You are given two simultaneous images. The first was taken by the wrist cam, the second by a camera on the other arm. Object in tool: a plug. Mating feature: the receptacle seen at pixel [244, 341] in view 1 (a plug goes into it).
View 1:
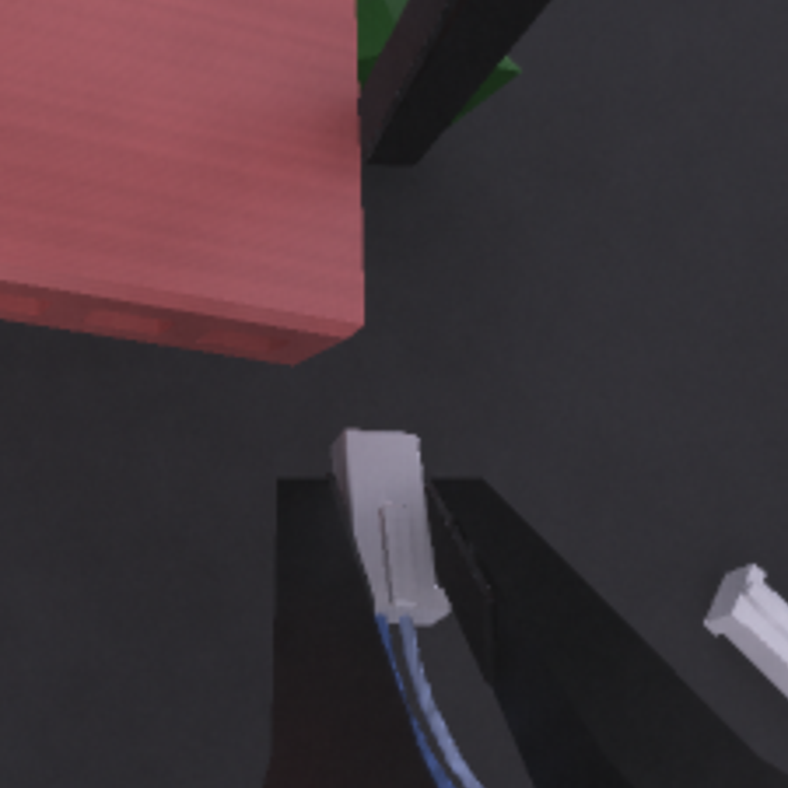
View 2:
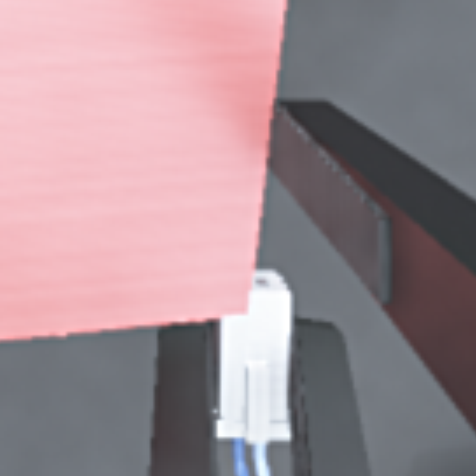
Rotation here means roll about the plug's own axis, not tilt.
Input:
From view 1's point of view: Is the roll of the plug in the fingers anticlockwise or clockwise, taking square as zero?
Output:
Clockwise
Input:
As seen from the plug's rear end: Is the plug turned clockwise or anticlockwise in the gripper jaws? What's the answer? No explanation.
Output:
Clockwise
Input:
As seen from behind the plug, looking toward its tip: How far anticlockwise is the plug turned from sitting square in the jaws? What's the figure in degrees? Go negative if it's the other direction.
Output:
-12
